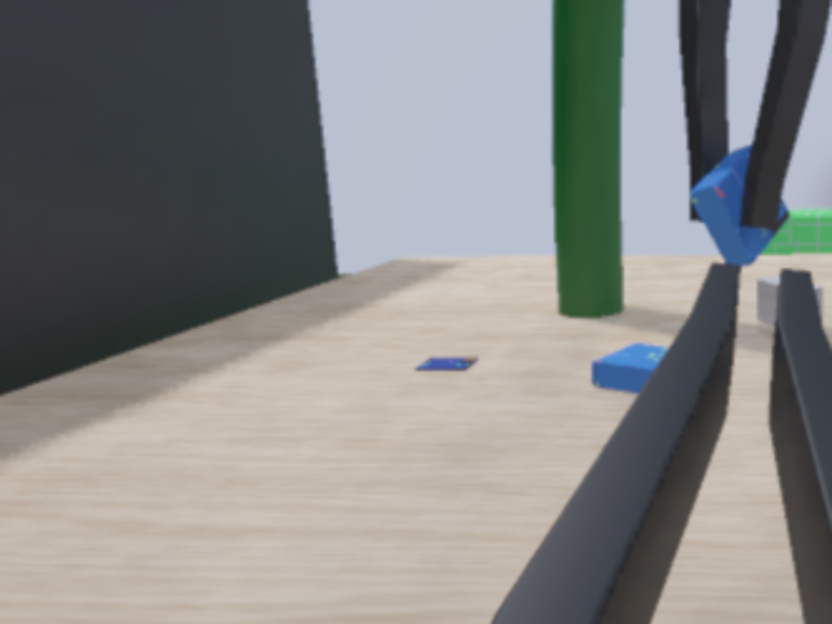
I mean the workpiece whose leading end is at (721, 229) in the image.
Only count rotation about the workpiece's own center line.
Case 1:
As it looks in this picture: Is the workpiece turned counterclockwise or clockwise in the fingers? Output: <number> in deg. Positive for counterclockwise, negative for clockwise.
15

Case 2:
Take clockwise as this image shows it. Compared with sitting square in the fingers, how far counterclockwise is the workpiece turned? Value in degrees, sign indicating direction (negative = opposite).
15
